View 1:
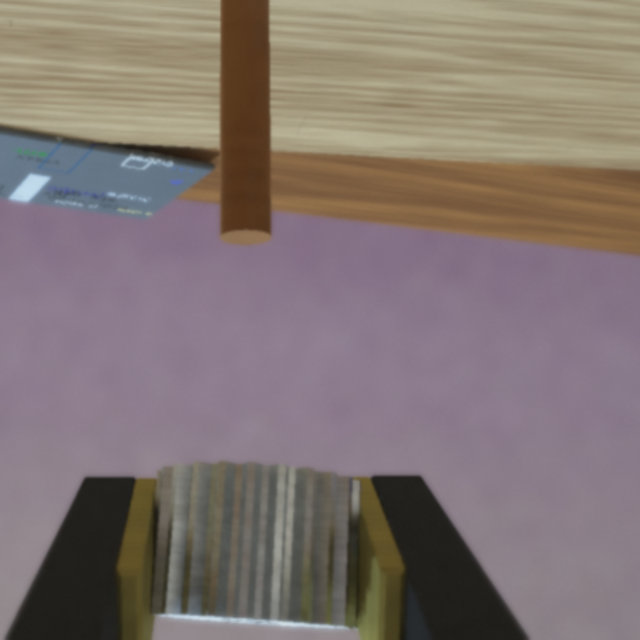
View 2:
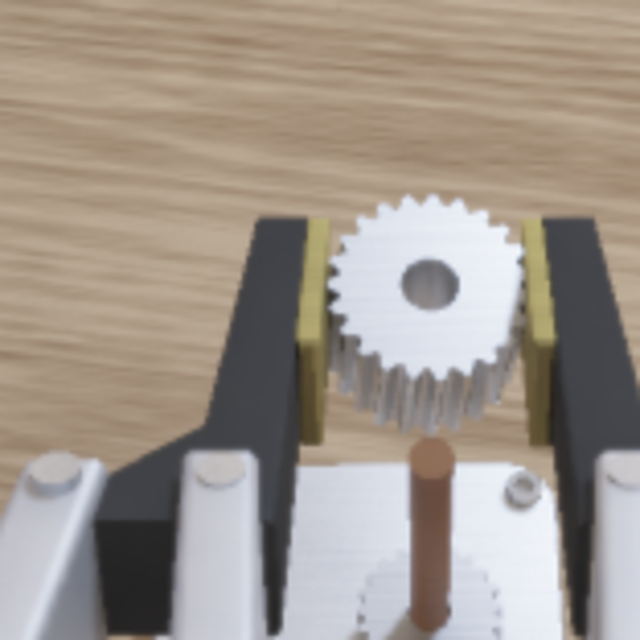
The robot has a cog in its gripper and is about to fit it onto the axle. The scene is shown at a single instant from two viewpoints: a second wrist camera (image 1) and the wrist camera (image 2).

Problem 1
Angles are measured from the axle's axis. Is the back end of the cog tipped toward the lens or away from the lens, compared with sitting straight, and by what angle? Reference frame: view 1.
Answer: Toward the lens, 4.3°
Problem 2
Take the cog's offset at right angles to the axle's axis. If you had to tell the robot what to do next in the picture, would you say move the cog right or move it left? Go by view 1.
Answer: I'd say move it left.
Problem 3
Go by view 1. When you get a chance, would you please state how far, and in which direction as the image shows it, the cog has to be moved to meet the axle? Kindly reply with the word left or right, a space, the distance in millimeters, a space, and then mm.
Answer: left 1.4 mm
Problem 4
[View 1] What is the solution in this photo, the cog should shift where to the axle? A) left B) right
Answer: A
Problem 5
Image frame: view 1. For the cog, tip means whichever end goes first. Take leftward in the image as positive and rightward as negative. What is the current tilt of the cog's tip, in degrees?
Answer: -3.8°
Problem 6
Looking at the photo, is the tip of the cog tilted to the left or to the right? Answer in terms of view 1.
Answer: To the right.
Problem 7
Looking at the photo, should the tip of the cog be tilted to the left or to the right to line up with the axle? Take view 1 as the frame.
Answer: To the left.
